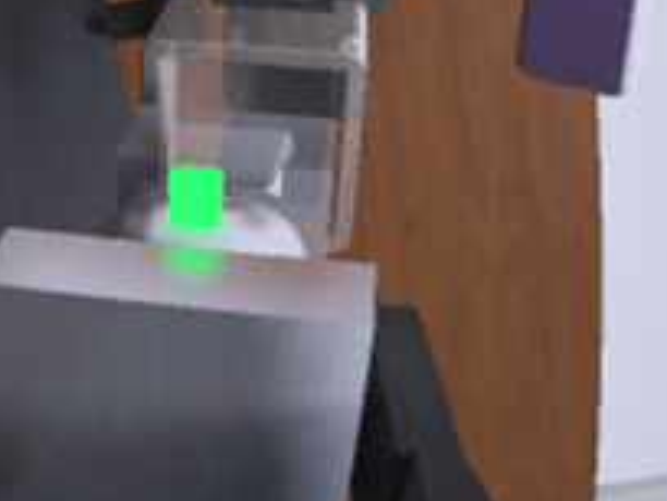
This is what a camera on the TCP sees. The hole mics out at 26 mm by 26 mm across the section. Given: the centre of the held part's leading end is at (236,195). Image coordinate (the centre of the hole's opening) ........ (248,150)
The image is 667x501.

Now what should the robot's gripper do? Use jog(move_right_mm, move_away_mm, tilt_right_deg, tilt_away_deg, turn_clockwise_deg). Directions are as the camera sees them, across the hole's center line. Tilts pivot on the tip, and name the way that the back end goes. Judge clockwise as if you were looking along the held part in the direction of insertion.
jog(0.1, 0.0, 0, 0, 0)
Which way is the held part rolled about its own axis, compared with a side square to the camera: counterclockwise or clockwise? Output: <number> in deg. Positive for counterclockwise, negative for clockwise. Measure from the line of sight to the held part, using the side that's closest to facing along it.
10
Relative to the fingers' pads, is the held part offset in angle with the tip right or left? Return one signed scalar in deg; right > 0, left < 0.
9
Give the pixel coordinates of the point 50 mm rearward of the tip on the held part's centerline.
(171,436)
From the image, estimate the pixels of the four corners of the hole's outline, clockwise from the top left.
(161,60), (343,73), (329,235), (159,219)
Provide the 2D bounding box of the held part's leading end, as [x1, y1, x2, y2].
[146, 104, 333, 280]
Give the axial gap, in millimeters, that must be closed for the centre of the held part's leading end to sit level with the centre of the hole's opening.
14.2 mm
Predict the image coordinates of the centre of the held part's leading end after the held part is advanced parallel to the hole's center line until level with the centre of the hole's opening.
(247,150)
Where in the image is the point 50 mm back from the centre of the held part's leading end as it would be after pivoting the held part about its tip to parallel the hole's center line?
(171,436)
